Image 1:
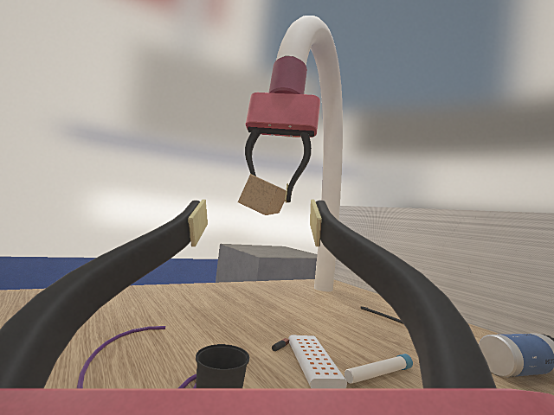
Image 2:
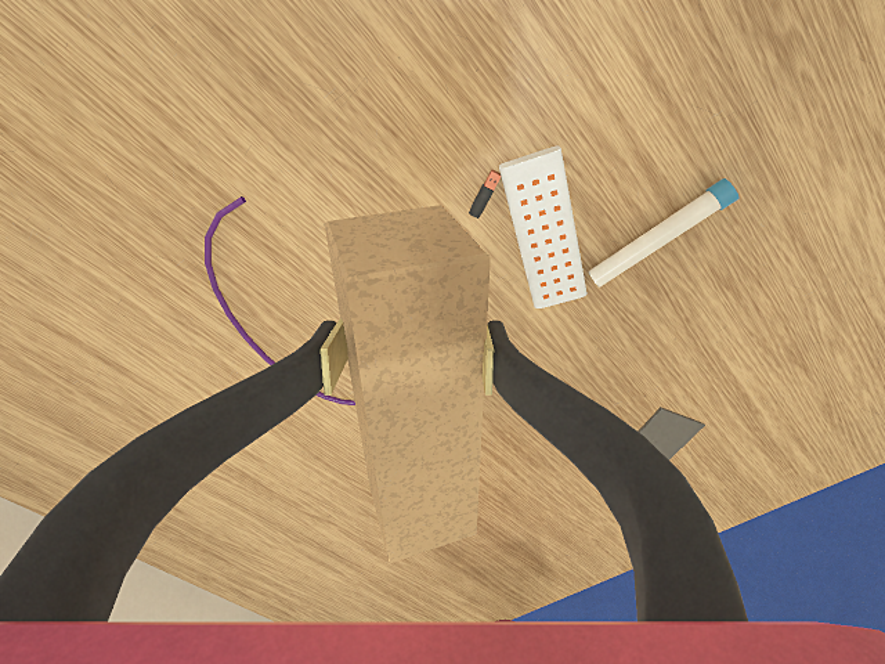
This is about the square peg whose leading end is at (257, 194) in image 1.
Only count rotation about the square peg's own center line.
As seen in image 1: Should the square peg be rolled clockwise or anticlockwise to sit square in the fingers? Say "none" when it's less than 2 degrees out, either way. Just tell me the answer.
anticlockwise

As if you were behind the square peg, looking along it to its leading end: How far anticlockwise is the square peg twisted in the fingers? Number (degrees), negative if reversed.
19

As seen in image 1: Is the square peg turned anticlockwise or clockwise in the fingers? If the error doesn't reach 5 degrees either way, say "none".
clockwise

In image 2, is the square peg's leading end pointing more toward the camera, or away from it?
away

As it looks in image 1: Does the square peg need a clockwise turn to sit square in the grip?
no
